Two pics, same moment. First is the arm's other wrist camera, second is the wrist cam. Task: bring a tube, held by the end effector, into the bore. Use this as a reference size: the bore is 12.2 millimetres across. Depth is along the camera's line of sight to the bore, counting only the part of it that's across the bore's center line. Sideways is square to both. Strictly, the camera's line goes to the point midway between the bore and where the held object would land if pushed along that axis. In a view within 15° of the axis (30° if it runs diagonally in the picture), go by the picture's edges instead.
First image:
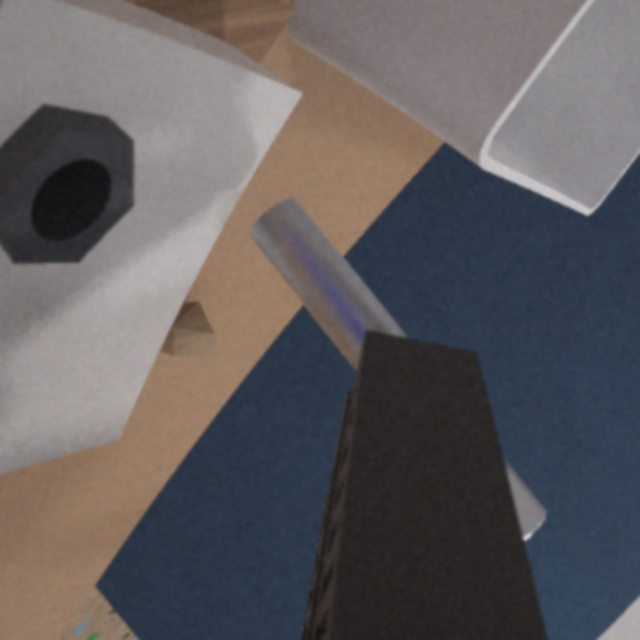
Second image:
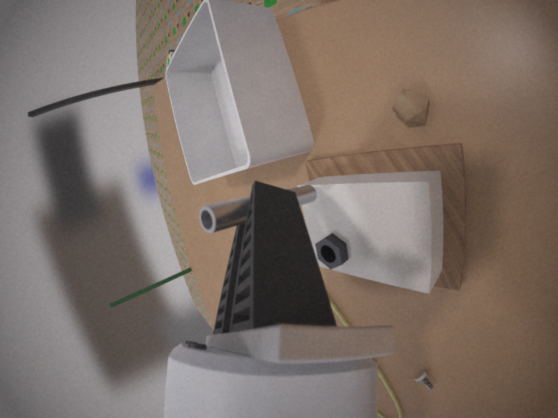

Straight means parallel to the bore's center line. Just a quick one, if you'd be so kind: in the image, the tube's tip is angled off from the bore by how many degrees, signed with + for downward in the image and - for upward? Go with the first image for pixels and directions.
-9°
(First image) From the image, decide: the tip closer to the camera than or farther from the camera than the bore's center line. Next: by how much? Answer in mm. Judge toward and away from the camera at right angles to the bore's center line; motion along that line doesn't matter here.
35 mm farther
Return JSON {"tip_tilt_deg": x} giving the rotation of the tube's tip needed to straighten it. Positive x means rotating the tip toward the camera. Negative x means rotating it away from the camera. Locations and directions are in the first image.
{"tip_tilt_deg": -14}
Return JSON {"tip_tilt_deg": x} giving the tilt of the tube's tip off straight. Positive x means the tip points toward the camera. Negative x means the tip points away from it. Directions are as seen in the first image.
{"tip_tilt_deg": 14}
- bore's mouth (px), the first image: (72, 201)
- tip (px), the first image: (273, 217)
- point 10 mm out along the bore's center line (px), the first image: (108, 242)
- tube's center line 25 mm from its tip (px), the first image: (362, 329)
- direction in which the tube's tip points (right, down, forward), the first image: [-0.62, -0.78, -0.05]
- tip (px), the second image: (309, 193)
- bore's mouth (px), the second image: (327, 254)
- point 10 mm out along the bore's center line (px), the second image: (317, 261)
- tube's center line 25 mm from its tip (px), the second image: (282, 200)
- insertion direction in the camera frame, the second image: [0.75, -0.33, 0.57]
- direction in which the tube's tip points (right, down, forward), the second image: [0.62, -0.18, 0.77]
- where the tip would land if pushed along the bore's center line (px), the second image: (312, 192)
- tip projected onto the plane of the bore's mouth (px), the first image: (261, 207)
